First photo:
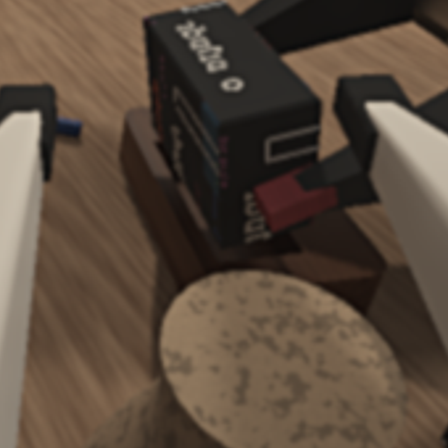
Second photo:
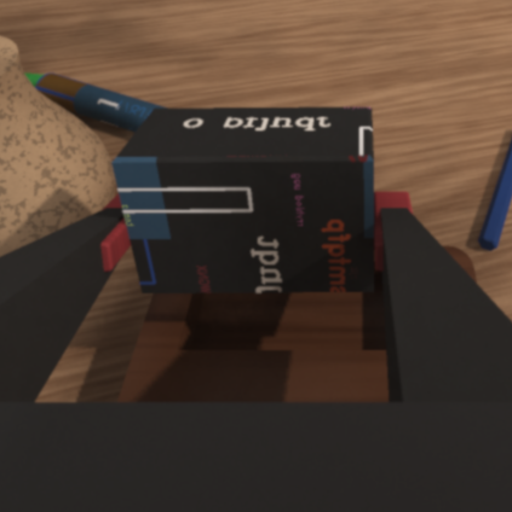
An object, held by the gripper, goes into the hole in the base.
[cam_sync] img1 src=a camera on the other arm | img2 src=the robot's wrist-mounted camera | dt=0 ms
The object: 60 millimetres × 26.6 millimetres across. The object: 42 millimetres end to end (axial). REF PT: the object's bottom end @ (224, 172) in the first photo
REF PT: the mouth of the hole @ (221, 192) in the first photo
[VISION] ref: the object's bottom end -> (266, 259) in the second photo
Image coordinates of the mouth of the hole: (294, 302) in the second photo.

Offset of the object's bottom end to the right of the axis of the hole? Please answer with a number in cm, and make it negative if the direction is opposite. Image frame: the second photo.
-0.58
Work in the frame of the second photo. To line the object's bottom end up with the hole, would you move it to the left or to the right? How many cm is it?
0.58 cm right
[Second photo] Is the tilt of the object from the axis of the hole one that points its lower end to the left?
Yes
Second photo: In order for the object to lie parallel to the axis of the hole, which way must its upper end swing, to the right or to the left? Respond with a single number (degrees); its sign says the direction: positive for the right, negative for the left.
-3
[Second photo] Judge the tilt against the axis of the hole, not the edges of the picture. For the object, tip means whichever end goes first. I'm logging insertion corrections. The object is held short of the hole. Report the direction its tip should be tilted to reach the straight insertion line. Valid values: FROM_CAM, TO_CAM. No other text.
FROM_CAM
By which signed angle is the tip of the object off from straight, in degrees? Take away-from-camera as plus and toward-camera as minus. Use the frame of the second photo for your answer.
-13°
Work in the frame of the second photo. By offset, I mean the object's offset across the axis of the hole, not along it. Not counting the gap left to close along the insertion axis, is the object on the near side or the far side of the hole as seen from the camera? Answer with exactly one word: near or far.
far
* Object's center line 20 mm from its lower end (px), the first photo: (223, 118)
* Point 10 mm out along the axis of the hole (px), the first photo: (228, 166)
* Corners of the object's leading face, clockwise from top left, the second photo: (177, 230), (369, 229), (370, 292), (147, 293)
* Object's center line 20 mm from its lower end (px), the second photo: (260, 200)
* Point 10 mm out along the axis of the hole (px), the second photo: (292, 283)
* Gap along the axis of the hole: 1.37 cm
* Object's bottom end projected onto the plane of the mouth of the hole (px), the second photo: (271, 286)
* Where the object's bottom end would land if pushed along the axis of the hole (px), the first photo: (215, 208)
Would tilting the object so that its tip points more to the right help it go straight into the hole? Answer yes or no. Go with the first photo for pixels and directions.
no
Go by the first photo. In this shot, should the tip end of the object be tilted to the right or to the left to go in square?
It should be tilted to the left.
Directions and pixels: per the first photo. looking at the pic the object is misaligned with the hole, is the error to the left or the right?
to the left
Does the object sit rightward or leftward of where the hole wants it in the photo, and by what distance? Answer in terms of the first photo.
Leftward, 0.7 mm
